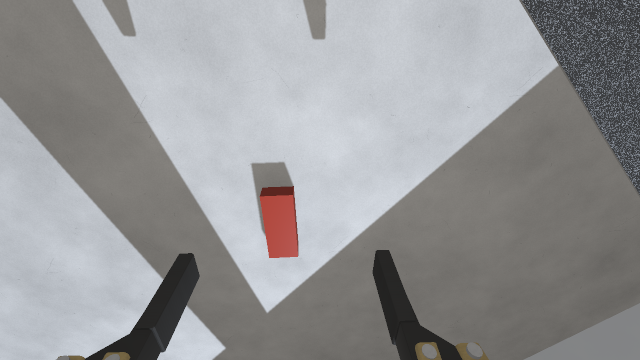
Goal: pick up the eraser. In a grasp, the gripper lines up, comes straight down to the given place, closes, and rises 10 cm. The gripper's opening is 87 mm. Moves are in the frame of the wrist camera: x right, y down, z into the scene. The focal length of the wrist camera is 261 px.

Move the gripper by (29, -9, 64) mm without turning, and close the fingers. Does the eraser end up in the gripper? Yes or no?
No

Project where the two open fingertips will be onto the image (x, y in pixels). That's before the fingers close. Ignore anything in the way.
(277, 224) and (394, 223)

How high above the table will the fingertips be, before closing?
6 mm

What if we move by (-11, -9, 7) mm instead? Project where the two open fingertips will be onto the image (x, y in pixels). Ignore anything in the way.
(181, 242) and (349, 240)

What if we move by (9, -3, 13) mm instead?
(225, 250) and (385, 248)

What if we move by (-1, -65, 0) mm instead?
(195, 131) and (372, 131)

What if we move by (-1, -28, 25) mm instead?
(216, 202) and (363, 201)

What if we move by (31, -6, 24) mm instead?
(270, 241) and (418, 239)

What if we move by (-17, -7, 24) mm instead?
(187, 238) and (336, 236)
